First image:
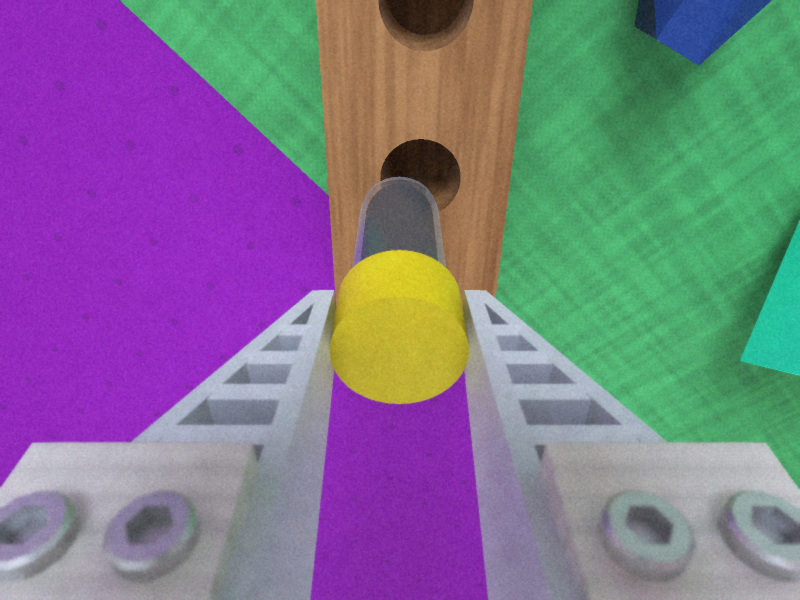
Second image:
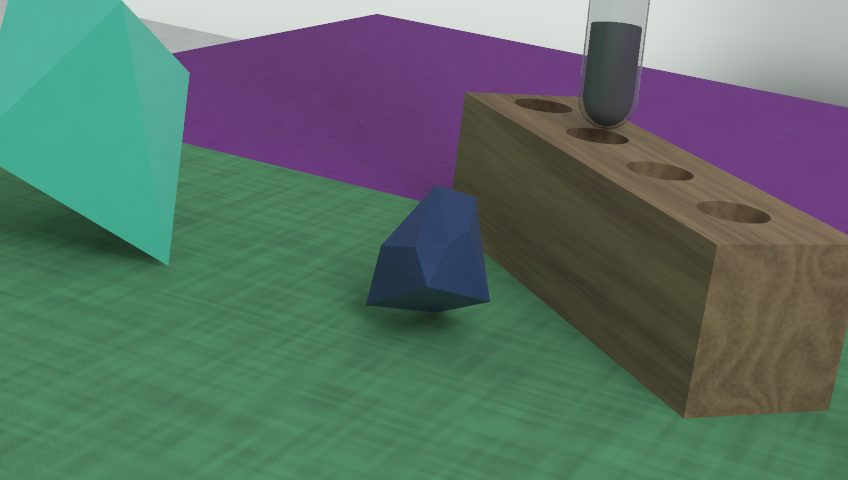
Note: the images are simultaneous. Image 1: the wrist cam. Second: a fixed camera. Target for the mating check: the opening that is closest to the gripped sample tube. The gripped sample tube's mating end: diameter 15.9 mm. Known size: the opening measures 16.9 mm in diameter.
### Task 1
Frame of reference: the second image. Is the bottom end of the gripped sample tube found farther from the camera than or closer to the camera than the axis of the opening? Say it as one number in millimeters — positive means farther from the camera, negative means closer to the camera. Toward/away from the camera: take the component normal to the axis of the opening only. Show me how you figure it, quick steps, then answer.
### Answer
The second image: leading end at (604, 128), opening at (597, 135)
The first image: leading end at (399, 200), opening at (420, 179)
Let g be the gap along the axis, d the offset away from the second image's camera, and s the offset to the right in the second image
s ≈ 1.5 mm
In the second image it looks 2.3 mm out along the axis: 0.98 g + 0.21 d = 2.3
In the first image it looks 4.5 mm out along the axis: 0.35 g + 0.8 d - 0.48 s = 4.5
Solving: g = 1.0 mm, d = 6.1 mm
=> 6.1

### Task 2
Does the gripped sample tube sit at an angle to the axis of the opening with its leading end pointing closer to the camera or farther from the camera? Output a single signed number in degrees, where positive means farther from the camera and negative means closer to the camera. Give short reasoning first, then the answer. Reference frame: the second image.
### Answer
Leading end at (604, 128)
30 mm back along its center line: (617, 17)
If it were straight, that would be at (622, 18)
The difference has a component of 0.0 px farther from the camera
At about 0.52 px/mm, that's 0.0 / 0.52 = 0.0 mm
Its tail end leans asin(0.0 / 30) = 0° that way
=> 0
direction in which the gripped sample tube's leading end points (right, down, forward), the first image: [0.00, -0.57, 0.82]
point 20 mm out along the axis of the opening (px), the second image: (609, 62)
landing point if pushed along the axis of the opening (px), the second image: (603, 132)
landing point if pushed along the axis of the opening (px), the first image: (399, 198)

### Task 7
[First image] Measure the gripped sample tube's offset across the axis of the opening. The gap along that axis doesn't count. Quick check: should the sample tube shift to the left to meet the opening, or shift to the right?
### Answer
It should shift to the right.

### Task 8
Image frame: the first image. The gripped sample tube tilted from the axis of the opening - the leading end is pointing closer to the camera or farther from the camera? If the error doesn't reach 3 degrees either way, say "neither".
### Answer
neither

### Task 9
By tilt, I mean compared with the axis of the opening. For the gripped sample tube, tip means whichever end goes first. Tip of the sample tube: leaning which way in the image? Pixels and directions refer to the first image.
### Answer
Left
